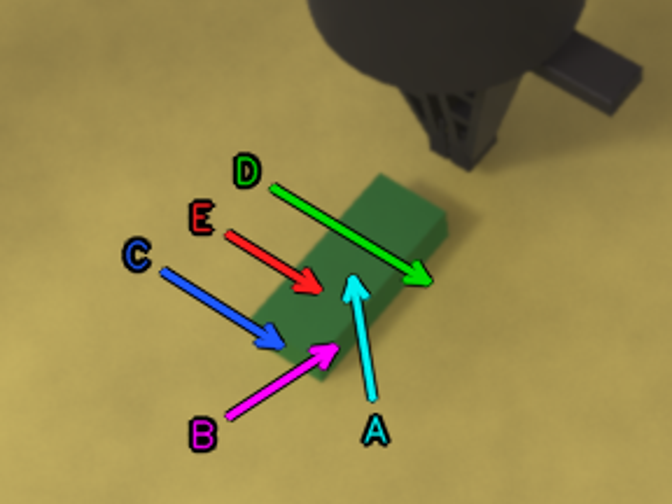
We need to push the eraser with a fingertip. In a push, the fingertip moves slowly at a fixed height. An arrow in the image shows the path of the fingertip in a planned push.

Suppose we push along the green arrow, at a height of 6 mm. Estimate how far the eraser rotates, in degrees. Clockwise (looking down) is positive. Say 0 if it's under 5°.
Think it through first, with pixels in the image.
The push goes from [273, 188] to [427, 281].
In the image, it goes mostly right.
The center of mass is at [351, 276].
The push's line passes above the center of mass.
Pushing right, above the center of mass, turns it clockwise.
Answer: 55
